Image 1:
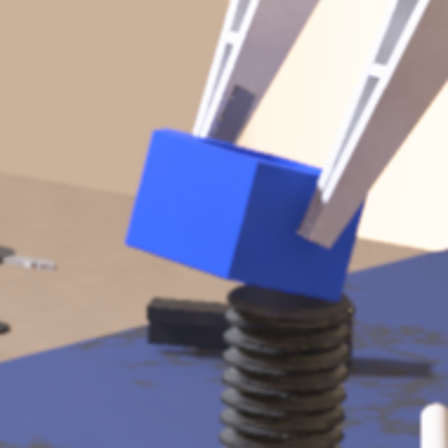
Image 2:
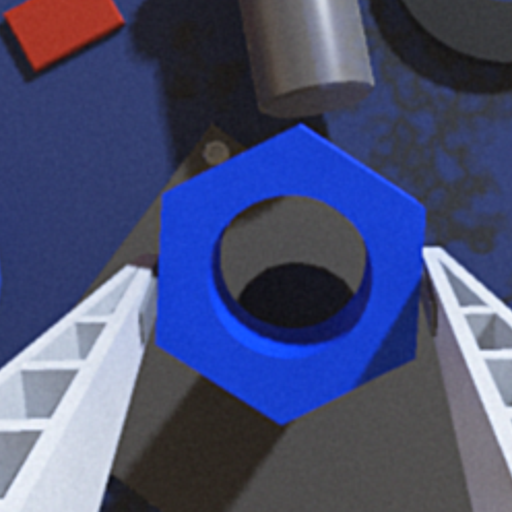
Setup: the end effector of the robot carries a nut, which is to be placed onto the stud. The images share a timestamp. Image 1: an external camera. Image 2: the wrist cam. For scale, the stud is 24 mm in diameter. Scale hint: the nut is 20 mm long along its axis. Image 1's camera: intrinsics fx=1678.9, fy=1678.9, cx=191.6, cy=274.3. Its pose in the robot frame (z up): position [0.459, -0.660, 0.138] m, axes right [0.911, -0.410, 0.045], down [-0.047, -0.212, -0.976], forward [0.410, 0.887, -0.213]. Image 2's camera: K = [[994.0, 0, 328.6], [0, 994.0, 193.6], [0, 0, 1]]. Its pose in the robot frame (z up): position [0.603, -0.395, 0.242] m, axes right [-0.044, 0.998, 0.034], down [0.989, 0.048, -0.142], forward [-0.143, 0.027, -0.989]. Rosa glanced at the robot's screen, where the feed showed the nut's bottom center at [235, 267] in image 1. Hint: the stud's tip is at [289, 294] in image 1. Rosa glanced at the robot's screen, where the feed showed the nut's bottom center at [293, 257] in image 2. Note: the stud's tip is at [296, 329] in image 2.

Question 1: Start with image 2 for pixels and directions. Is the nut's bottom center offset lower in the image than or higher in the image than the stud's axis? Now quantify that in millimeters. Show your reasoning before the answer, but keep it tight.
Bottom at [293, 257], stud at [296, 329]
Gap along the axis ≈ 6.0 mm
Pushed straight on, it lands at [293, 259]
Its miss has a component of 69.4 px toward the top of the picture
Scale that way ≈ 5.83 px/mm
Offset = 69.4 / 5.83 = 11.9 mm
Answer: 11.9 mm higher
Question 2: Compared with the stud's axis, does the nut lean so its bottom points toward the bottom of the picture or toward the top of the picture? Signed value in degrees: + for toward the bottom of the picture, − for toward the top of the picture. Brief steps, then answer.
Bottom at [293, 257]
20 mm back along its center line: [290, 276]
If it were straight, that would be at [292, 246]
The difference has a component of 30.1 px toward the bottom of the picture
At about 6.8 px/mm, that's 30.1 / 6.8 = 4.4 mm
Its rear end leans asin(4.4 / 20) = 13° that way, so its bottom points toward the top of the picture
Answer: -13
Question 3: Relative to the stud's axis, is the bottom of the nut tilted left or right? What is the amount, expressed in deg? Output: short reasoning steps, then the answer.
Bottom at [293, 257]
20 mm back along its center line: [290, 276]
If it were straight, that would be at [292, 246]
The difference has a component of 2.4 px left
At about 6.81 px/mm, that's 2.4 / 6.81 = 0.4 mm
Its rear end leans asin(0.4 / 20) = 1° that way, so its bottom points right
Answer: 1° right
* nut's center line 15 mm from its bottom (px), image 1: [256, 186]
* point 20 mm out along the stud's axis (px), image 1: [295, 187]
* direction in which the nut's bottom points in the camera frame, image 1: [-0.25, 0.96, 0.12]
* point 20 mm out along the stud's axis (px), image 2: [296, 328]
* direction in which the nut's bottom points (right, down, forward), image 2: [-0.02, -0.08, 1.00]
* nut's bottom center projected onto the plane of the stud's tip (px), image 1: [233, 299]
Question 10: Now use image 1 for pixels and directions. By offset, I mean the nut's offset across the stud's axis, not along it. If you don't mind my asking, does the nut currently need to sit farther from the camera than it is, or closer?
farther
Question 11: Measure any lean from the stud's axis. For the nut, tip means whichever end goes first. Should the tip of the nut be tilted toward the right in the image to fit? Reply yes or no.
yes
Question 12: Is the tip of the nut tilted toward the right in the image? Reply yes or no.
no
